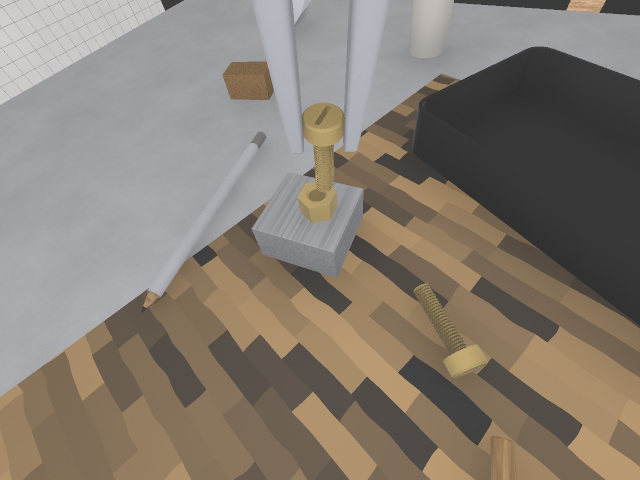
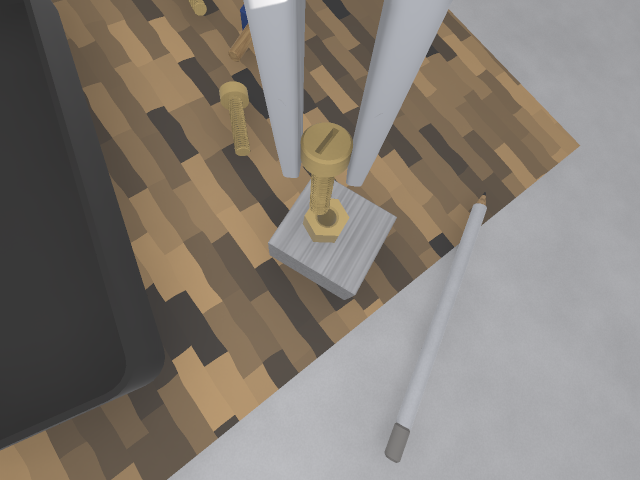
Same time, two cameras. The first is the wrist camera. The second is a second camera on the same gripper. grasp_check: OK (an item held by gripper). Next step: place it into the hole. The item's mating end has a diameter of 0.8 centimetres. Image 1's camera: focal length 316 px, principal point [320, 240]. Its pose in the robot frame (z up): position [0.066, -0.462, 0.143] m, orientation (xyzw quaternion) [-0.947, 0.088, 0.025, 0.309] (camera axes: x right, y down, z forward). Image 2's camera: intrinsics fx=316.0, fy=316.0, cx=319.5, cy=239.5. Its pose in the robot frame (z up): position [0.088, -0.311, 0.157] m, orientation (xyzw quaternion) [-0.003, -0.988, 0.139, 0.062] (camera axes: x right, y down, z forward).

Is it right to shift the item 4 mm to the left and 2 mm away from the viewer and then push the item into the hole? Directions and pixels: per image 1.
No. Swing the item's top 4° to the left and 7° away from the viewer, pivoting on its leading end. Then make that move, and slide it straight in.
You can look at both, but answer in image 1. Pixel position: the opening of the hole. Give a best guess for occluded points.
[316, 193]
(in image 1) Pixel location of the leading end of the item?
[324, 185]
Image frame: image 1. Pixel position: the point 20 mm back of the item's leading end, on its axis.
[323, 154]
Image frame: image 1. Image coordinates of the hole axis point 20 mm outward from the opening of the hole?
[311, 161]
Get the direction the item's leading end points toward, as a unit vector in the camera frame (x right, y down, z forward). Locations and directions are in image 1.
[0.02, 0.49, 0.87]
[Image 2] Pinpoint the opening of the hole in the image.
[327, 216]
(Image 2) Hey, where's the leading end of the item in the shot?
[319, 206]
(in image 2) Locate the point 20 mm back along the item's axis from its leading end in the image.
[322, 178]
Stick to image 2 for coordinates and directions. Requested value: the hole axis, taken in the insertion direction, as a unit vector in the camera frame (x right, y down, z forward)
[-0.12, 0.27, 0.95]
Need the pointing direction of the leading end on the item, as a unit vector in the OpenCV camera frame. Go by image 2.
[-0.06, 0.39, 0.92]
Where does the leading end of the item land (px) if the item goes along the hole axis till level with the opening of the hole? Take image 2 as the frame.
[317, 212]
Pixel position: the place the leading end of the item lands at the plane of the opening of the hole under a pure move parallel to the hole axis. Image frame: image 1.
[325, 195]
